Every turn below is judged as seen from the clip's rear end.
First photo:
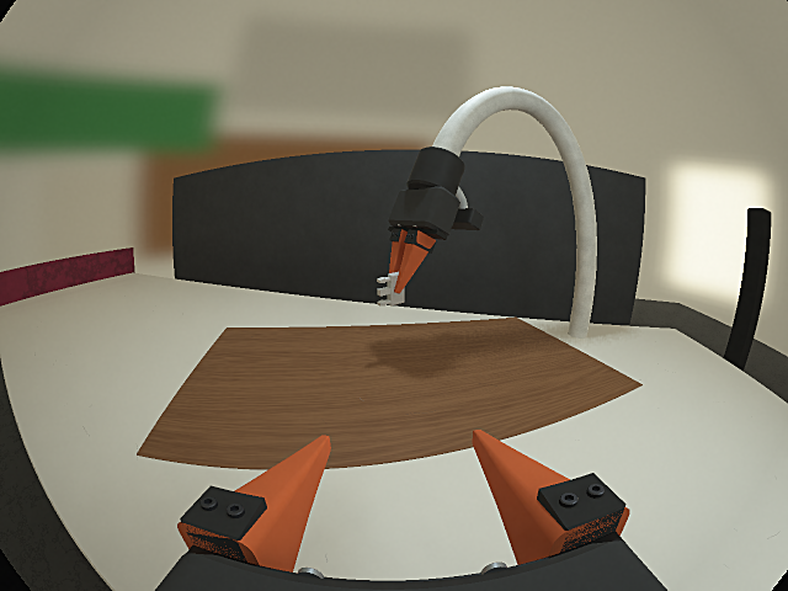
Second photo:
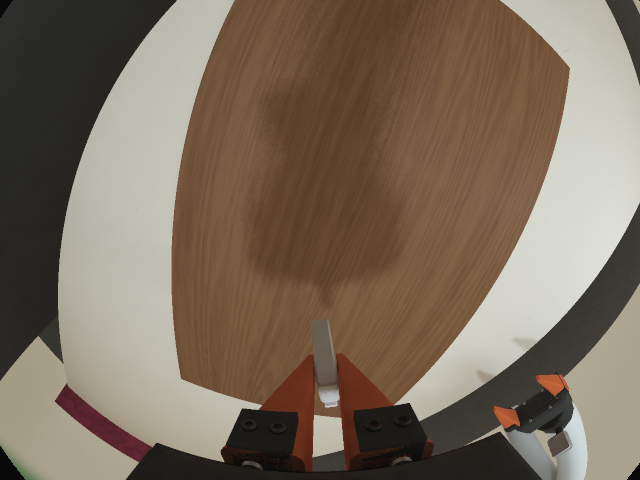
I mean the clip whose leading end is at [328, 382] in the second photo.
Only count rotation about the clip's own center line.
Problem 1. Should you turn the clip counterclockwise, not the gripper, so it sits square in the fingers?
no
